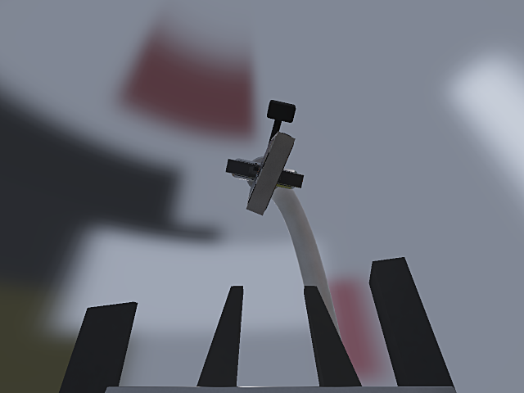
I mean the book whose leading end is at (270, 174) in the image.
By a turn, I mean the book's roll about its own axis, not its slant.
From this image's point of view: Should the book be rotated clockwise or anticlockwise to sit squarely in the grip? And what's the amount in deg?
anticlockwise, 11°

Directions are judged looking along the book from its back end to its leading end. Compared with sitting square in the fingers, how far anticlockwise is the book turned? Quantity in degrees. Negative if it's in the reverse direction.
+11

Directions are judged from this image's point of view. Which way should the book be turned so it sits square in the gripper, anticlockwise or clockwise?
anticlockwise

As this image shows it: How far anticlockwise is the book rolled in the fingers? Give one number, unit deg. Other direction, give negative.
-11
